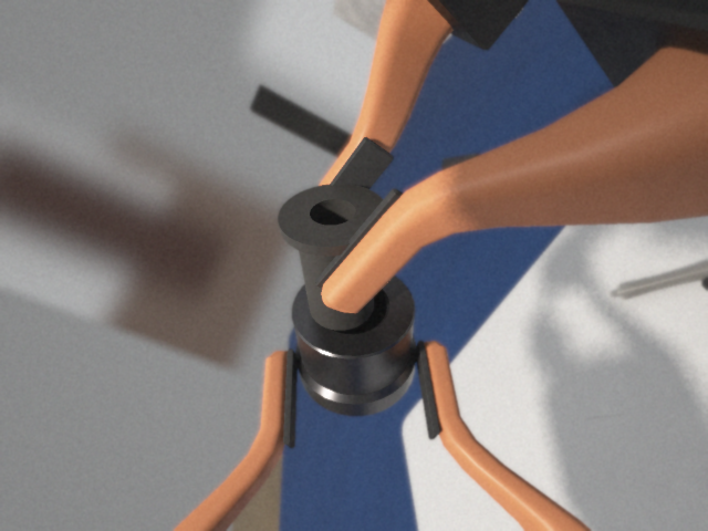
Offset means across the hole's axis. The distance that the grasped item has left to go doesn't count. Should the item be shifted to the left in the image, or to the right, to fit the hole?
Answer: It should be shifted to the right.
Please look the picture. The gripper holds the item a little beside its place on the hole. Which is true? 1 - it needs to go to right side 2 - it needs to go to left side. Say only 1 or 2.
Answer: 1
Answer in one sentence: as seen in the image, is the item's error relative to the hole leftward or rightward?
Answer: Its error is leftward.
